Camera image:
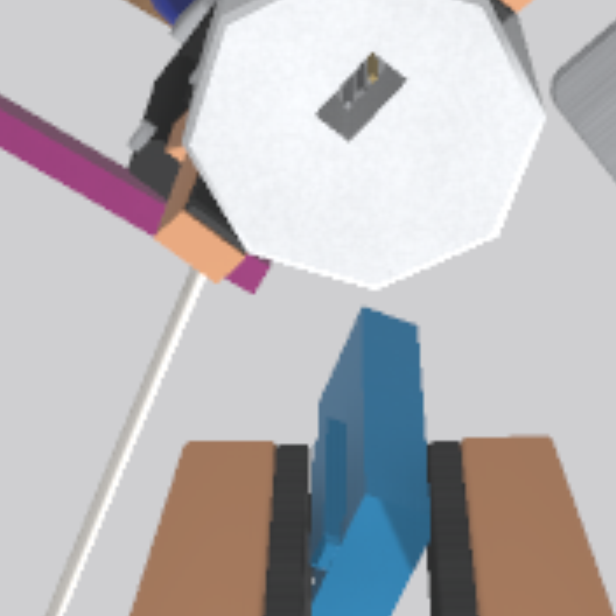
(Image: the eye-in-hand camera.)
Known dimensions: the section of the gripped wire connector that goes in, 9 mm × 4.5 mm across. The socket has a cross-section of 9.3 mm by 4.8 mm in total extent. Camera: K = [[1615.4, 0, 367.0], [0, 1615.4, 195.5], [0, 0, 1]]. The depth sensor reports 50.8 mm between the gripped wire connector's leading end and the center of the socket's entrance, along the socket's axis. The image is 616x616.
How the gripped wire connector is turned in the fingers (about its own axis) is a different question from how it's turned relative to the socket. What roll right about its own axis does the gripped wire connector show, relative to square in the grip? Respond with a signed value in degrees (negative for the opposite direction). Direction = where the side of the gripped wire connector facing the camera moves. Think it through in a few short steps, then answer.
Across its leading end, its midline runs from (340, 352) to (395, 370)
Square in the fingers, that would run from (338, 361) to (397, 360)
So it's rolled about 22° right
Answer: +22
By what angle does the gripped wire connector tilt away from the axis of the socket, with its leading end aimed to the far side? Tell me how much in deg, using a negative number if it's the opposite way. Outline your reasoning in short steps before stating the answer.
If it were straight, the gripped wire connector would be seen about 32° from end-on
It's seen about 32° from end-on
Its back end leans 32 - 32 = 0°
Answer: 0
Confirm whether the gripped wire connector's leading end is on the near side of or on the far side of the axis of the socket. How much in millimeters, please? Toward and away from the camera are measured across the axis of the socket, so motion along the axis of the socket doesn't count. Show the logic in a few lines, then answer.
Leading end at (367, 361), socket at (360, 97)
Gap along the axis ≈ 50.8 mm
Pushed straight in, it lands at (363, 105)
Its miss has a component of 7.7 px to the far side
Scale that way ≈ 8.87 px/mm
Offset = 7.7 / 8.87 = 0.9 mm
Answer: Far side, 0.9 mm
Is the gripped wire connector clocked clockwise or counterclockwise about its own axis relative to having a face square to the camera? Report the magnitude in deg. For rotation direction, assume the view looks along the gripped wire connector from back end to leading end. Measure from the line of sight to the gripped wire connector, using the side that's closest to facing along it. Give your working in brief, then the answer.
Across its leading end, its midline runs from (340, 352) to (395, 370)
Square to the camera, that would run from (338, 361) to (397, 360)
So it's rolled about 22° clockwise
Answer: Clockwise, 22°
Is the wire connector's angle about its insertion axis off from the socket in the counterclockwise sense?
Yes.
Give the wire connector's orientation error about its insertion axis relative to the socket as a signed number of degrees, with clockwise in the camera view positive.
-19°
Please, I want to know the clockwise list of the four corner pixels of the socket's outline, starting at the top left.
(372, 51), (407, 80), (349, 142), (314, 115)
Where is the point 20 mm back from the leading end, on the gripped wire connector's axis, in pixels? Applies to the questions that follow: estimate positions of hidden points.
(370, 523)
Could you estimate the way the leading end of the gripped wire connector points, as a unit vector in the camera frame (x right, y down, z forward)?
[-0.01, -0.43, 0.90]
